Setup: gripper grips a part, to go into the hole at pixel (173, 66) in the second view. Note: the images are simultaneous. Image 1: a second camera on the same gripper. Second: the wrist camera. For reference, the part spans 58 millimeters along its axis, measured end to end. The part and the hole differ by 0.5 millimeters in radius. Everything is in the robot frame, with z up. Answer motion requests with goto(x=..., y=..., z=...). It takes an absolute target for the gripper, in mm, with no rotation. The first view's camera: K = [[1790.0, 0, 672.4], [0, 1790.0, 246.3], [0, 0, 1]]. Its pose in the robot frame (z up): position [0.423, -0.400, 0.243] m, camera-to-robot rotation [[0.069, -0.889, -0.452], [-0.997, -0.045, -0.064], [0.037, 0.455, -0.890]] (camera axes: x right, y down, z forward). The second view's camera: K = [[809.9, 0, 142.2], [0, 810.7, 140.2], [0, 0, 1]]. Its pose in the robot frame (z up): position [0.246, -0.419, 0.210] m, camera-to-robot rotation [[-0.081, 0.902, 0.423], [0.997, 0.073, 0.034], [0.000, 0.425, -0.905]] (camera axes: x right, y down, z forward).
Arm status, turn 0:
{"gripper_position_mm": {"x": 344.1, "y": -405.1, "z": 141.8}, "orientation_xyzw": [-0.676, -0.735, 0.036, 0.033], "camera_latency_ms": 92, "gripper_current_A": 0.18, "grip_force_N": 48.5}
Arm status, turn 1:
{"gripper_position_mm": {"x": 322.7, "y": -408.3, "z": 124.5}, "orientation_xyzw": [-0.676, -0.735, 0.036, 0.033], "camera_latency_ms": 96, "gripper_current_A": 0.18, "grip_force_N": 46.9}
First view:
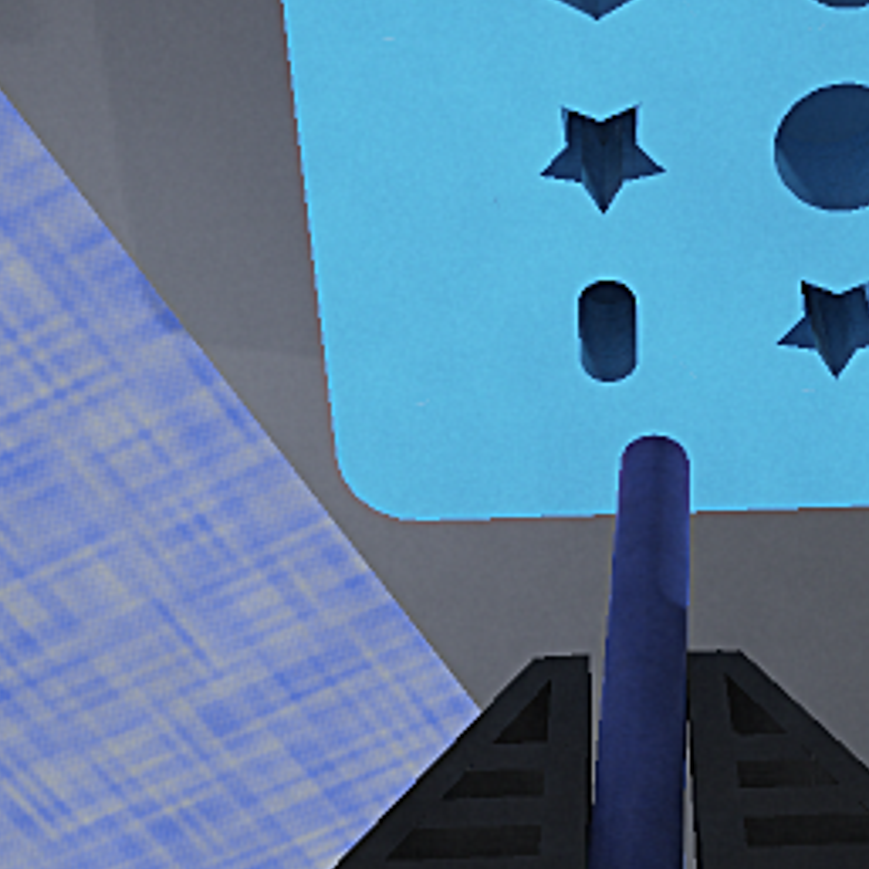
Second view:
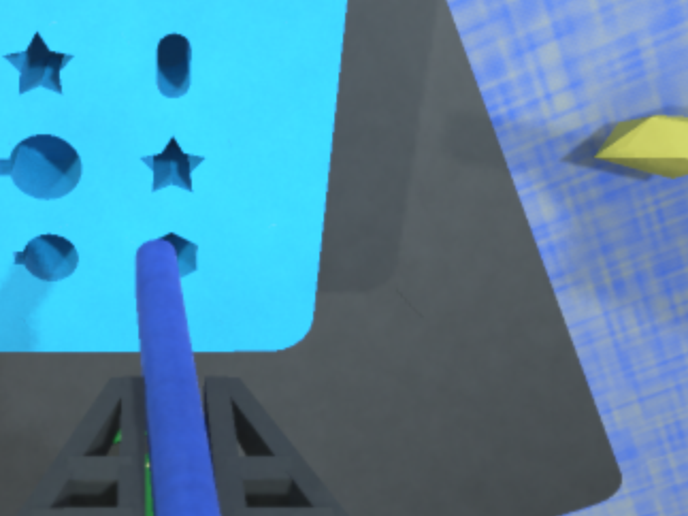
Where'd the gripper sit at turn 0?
{"x": 344.1, "y": -405.1, "z": 141.8}
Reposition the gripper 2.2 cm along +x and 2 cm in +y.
goto(x=344.7, y=-388.3, z=124.5)
